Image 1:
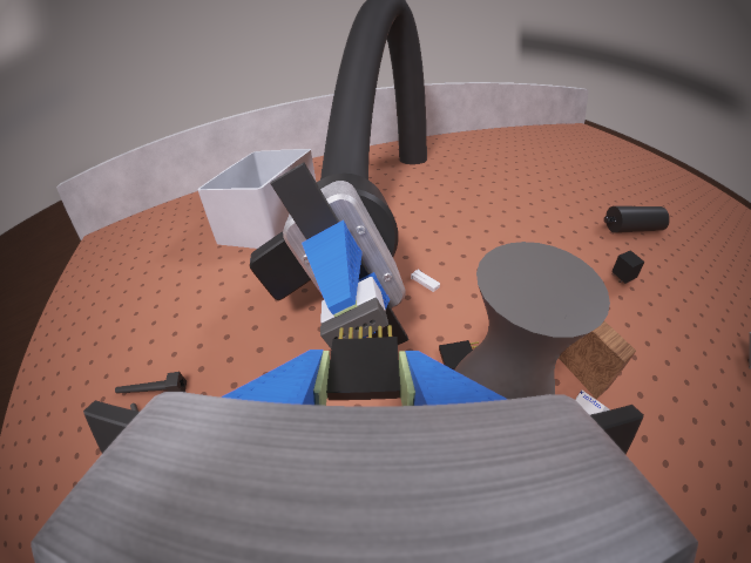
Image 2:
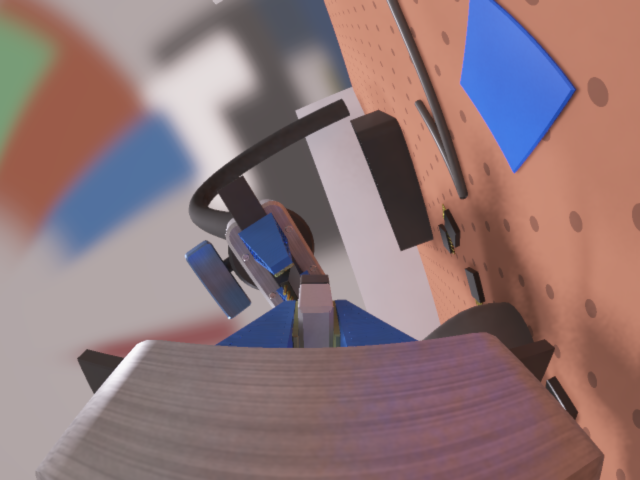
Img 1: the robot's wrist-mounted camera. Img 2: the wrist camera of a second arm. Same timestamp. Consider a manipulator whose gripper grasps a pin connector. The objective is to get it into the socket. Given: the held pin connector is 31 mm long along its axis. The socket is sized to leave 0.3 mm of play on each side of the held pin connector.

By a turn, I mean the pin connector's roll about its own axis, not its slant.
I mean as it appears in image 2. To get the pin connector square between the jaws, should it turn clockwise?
no

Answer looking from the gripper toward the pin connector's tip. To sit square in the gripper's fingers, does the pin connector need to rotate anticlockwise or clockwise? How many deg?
clockwise, 5.4°

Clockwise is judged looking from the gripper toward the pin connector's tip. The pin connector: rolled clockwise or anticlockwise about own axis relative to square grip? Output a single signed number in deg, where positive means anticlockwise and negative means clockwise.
5.4

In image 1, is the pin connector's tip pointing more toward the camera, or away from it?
away

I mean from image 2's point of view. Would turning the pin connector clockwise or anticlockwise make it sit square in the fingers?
anticlockwise
